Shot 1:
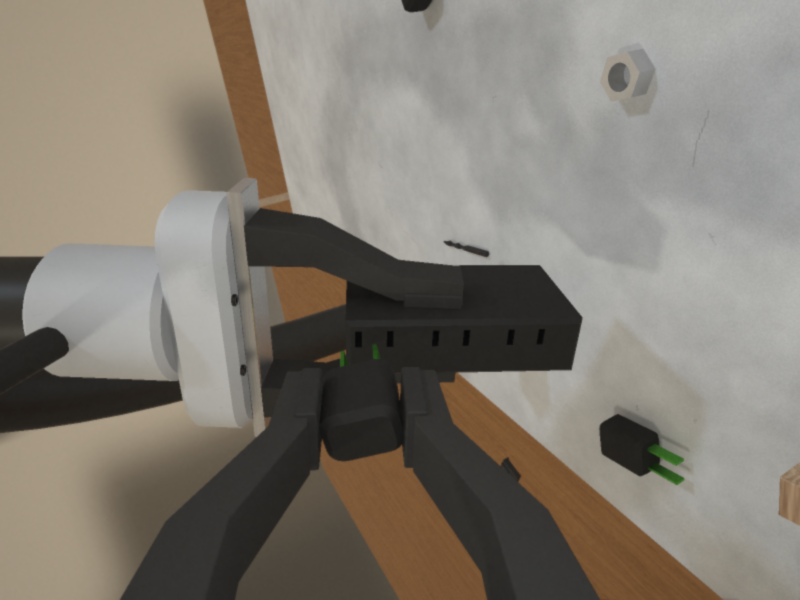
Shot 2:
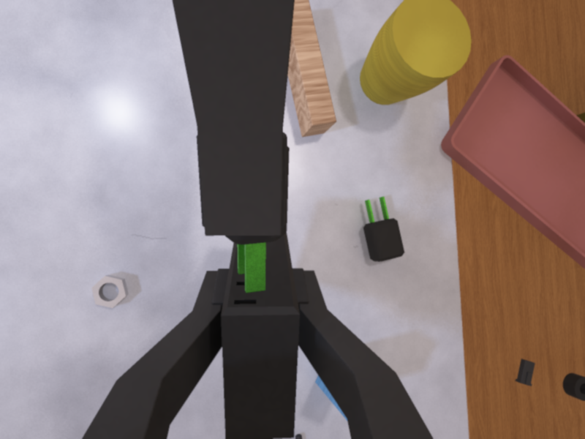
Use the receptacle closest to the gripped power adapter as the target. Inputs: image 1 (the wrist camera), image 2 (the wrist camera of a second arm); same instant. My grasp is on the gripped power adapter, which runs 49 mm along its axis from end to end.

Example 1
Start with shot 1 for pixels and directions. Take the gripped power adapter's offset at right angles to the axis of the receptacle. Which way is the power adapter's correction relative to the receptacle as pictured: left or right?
Right
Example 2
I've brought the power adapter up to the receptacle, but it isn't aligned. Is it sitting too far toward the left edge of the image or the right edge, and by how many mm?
The left edge, 6 mm
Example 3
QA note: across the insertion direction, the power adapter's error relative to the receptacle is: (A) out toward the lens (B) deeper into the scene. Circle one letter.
B
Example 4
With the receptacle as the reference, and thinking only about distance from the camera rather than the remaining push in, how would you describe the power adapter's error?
Further from the camera than the target
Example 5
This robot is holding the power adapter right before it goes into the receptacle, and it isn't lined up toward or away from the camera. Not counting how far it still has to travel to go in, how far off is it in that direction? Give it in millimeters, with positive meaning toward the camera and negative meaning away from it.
-2 mm
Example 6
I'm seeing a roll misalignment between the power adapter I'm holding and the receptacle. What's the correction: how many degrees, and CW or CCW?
14° CW
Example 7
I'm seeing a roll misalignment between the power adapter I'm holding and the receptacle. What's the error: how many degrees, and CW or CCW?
14° CCW
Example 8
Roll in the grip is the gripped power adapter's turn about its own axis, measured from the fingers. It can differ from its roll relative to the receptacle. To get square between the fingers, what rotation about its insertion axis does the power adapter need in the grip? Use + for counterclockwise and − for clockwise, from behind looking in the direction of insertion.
-14°
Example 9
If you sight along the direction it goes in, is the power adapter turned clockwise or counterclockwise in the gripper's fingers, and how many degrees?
Counterclockwise, 14 degrees
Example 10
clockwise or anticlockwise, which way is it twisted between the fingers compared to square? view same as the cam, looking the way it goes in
anticlockwise
